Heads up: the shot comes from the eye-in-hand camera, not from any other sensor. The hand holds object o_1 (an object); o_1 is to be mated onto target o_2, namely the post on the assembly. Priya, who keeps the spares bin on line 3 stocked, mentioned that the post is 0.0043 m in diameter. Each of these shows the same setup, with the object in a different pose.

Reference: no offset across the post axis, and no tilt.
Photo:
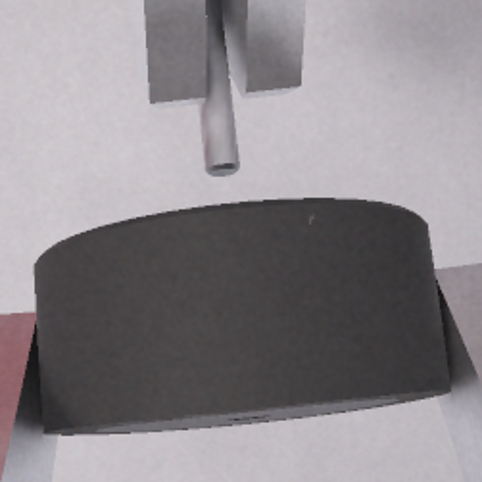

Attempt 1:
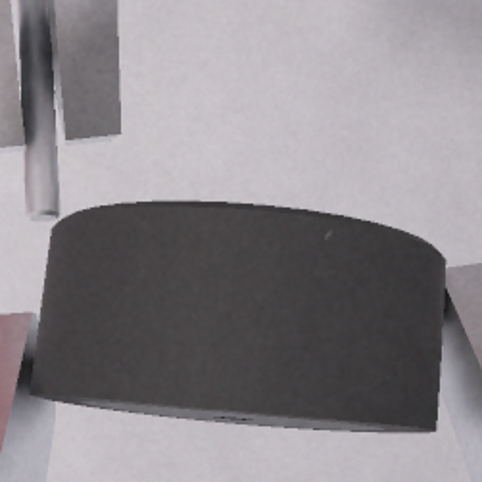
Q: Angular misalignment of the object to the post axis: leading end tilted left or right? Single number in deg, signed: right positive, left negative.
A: 11
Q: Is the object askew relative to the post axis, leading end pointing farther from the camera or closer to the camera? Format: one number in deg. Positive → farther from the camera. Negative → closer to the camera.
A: -1
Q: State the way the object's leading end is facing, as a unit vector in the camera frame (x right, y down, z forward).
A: [0.11, -0.94, 0.33]

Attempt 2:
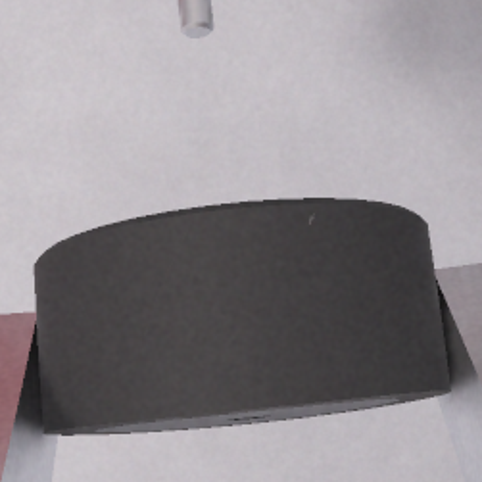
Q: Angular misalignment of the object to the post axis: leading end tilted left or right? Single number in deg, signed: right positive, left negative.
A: 0
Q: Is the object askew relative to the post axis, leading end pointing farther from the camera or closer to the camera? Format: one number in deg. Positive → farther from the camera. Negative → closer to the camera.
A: 0
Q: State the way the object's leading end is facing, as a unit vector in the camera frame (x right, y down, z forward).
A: [-0.08, -0.93, 0.35]

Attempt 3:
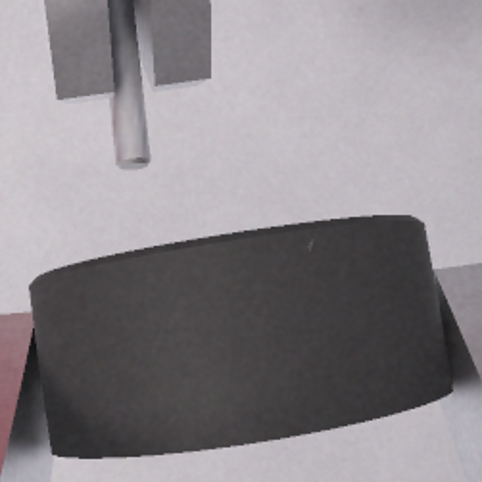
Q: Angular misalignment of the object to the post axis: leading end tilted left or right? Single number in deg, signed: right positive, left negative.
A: -2
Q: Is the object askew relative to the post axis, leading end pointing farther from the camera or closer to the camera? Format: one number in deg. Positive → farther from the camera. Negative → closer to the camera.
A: -4
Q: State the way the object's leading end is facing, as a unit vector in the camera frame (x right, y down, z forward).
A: [-0.14, -0.96, 0.24]

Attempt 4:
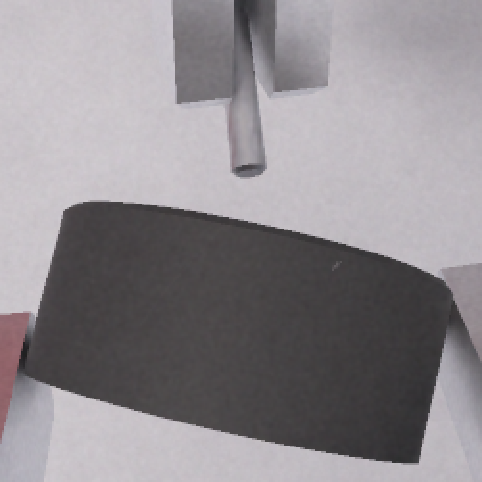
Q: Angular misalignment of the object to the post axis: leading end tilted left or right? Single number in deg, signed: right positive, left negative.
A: 19
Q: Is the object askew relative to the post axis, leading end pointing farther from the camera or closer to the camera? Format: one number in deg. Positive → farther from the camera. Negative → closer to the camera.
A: -4
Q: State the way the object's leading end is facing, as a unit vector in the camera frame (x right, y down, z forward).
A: [0.23, -0.94, 0.24]

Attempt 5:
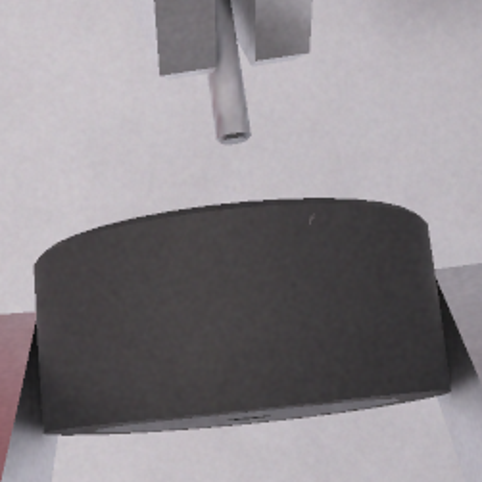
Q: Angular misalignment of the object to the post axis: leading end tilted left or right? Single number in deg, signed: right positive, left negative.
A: 2
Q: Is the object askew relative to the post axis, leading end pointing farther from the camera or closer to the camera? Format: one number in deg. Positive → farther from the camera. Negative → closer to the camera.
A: 5
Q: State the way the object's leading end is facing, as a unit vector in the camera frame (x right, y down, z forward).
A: [-0.08, -0.93, 0.35]

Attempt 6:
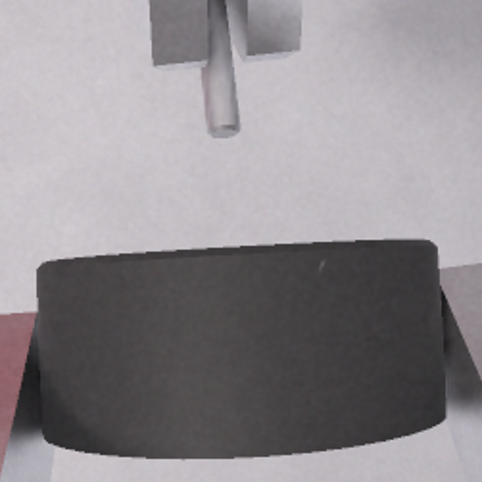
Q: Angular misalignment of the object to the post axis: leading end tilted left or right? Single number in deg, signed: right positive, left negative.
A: 3
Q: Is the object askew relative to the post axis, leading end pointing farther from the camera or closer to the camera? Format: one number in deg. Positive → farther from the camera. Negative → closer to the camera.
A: -9
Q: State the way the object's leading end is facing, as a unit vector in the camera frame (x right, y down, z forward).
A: [-0.04, -0.98, 0.19]

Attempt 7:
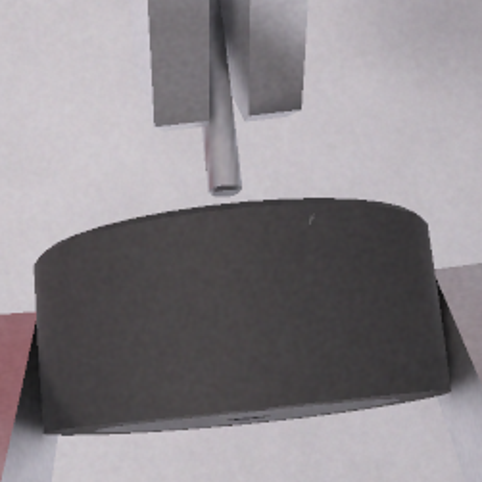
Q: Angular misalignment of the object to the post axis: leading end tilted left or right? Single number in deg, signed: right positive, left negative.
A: 0
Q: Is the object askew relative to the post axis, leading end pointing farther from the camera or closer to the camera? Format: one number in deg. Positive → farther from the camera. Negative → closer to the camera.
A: 0
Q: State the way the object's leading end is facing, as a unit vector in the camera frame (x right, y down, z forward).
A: [-0.08, -0.93, 0.35]
